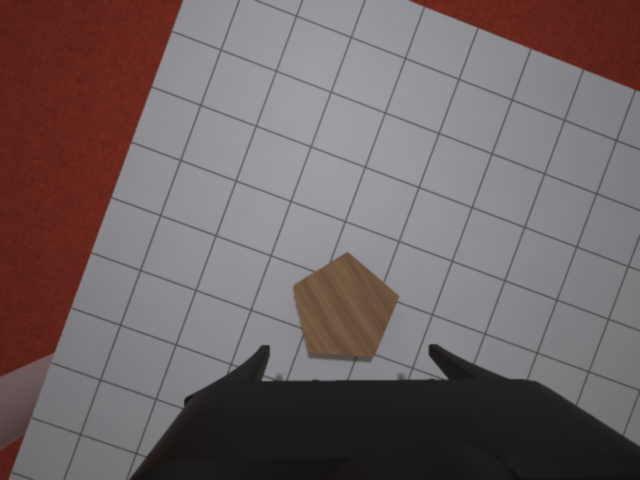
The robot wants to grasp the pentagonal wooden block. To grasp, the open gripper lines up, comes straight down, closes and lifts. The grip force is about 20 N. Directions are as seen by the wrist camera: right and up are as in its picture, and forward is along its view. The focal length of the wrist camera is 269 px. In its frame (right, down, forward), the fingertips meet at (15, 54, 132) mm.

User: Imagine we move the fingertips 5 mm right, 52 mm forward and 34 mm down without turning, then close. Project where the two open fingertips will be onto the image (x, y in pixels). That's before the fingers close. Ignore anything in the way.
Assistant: (291, 369) and (405, 368)

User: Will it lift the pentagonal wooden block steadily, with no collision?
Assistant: No.

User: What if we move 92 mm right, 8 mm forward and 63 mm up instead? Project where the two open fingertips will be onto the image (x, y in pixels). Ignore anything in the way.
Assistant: (449, 223) and (596, 223)

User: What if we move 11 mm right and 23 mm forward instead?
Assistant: (296, 333) and (430, 333)

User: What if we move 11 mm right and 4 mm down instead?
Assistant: (293, 359) and (451, 358)
